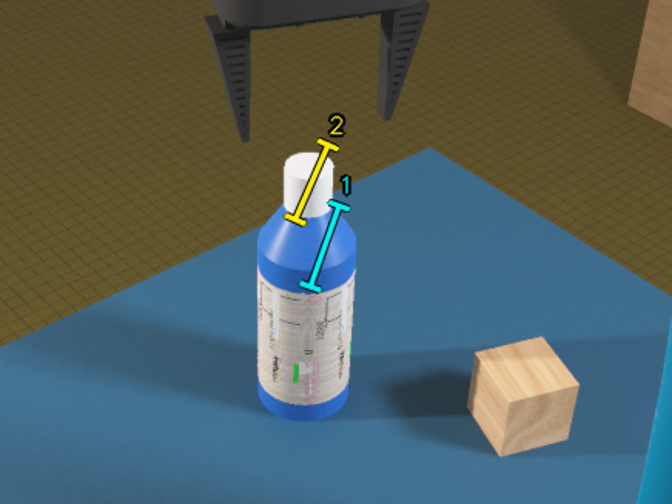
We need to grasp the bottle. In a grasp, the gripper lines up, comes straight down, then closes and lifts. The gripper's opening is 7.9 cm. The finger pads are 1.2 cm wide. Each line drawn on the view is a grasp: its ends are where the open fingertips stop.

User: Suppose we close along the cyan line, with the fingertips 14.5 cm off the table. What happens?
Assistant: A finger hits the bottle on the way in.
